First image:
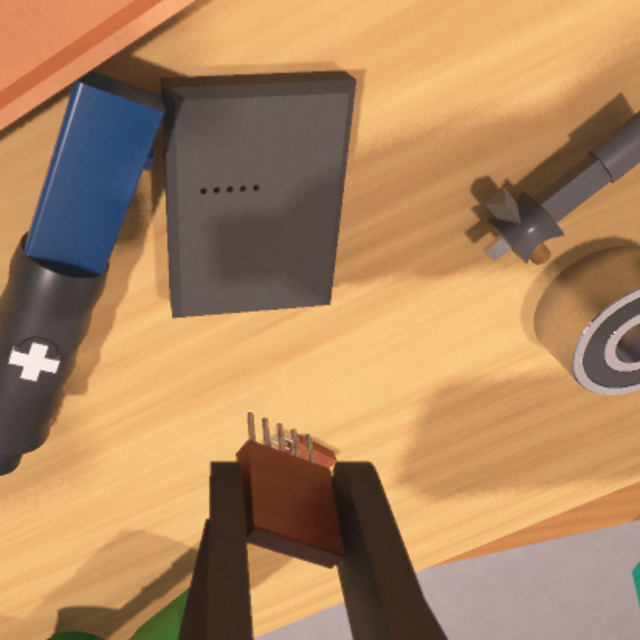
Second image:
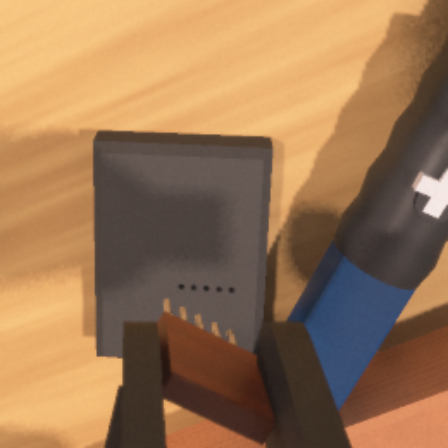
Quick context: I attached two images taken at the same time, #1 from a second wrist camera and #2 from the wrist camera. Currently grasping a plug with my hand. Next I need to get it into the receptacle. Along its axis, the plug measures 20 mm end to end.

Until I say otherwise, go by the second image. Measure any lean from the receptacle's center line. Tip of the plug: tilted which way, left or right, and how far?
8° to the left

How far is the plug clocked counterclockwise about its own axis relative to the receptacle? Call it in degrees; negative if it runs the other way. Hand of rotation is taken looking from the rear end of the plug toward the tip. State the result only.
-28

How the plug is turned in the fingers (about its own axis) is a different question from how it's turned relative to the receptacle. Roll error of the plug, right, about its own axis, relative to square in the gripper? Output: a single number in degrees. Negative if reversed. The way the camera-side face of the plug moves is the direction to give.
28

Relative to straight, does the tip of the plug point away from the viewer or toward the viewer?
away

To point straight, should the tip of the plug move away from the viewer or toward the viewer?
toward

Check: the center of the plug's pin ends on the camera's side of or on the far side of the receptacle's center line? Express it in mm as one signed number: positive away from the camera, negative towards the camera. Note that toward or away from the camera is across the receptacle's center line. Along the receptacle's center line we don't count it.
-20

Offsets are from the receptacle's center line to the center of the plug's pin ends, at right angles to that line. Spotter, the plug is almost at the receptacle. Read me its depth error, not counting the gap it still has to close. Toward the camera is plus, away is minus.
+20 mm
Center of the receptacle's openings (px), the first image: (230, 189)
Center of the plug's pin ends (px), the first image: (279, 425)
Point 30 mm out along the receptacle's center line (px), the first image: (263, 271)
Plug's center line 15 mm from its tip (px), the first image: (289, 513)
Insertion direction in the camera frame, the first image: [-0.14, -0.51, 0.85]
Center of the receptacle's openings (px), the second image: (206, 288)
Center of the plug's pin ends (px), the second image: (198, 317)
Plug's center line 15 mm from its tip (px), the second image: (211, 382)
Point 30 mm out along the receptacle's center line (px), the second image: (202, 385)
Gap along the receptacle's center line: 42 mm
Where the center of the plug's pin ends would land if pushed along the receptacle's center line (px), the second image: (205, 197)
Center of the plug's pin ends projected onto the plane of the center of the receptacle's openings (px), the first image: (232, 278)

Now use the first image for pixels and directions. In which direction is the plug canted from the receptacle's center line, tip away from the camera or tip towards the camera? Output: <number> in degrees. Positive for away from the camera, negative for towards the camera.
-1

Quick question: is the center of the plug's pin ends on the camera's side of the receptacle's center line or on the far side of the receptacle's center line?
Far side

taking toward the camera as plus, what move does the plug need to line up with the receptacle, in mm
+19 mm
